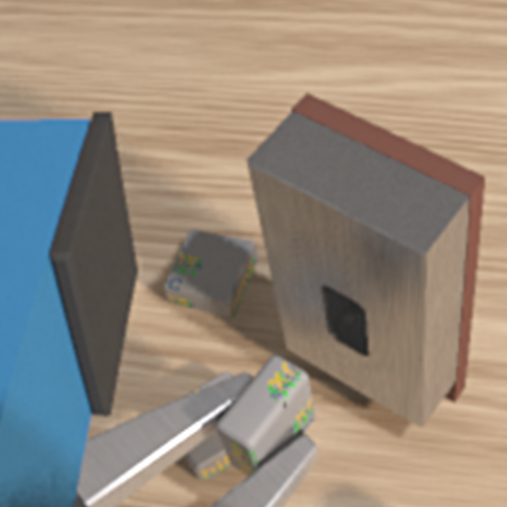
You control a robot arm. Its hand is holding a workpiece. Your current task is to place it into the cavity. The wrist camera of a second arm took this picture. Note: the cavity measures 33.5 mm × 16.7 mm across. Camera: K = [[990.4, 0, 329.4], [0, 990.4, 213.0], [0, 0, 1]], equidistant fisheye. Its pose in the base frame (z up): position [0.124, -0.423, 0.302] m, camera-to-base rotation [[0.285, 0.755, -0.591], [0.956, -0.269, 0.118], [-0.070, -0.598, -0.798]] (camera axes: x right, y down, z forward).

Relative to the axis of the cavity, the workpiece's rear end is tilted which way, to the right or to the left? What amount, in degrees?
0°
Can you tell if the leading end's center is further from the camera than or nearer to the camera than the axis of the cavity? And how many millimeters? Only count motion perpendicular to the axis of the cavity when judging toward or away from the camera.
Further, 0.2 mm
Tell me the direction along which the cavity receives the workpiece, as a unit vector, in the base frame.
[-0.62, 0.79, 0.00]
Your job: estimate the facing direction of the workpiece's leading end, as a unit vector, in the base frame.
[-0.62, 0.78, 0.00]
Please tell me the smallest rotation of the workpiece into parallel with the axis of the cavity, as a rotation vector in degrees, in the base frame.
[0, 0, 0]
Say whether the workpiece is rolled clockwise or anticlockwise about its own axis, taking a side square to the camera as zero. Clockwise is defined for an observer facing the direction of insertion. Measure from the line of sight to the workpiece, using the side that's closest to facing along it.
Anticlockwise
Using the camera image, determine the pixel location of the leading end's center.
[295, 385]
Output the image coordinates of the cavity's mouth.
[345, 322]
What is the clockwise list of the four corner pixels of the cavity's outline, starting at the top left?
[320, 281], [365, 306], [369, 360], [328, 336]
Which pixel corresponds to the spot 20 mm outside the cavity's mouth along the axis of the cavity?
[308, 369]
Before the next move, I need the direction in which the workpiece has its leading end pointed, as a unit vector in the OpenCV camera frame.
[0.57, -0.68, 0.46]
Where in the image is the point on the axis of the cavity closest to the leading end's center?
[295, 385]
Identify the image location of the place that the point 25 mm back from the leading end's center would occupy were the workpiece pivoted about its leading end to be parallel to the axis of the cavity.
[245, 448]
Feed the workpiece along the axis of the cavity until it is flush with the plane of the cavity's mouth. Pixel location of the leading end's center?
[345, 322]
